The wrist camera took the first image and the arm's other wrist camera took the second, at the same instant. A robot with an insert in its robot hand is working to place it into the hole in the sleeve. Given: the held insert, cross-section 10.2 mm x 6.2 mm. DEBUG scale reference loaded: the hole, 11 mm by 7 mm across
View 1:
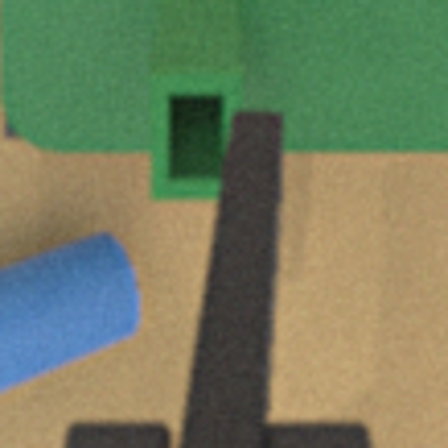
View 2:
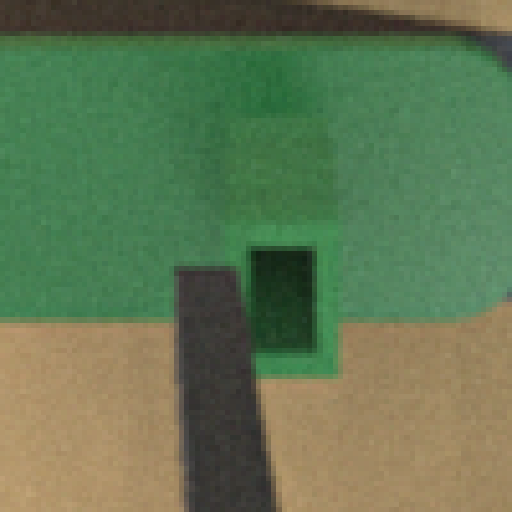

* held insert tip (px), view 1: (257, 152)
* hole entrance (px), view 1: (195, 137)
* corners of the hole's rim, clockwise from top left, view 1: (167, 93), (223, 93), (223, 181), (167, 181)
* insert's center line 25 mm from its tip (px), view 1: (245, 261)
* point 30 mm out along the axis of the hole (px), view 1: (190, 257)
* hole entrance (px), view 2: (283, 300)
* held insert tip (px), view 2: (206, 319)
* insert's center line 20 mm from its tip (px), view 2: (217, 418)
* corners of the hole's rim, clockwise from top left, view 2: (248, 245), (318, 245), (318, 354), (248, 354)
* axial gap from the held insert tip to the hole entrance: 4.2 mm
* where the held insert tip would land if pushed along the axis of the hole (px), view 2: (207, 299)
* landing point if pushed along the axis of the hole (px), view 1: (256, 137)

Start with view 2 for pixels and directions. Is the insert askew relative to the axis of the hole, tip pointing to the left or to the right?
left

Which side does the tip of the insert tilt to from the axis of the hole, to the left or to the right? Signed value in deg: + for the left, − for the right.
+4.5

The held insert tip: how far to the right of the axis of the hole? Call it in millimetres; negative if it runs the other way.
-7.6

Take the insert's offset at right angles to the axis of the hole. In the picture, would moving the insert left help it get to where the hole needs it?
No

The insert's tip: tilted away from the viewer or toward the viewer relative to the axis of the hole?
away

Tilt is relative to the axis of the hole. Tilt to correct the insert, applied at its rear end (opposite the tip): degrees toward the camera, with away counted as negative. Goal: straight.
-1.9°
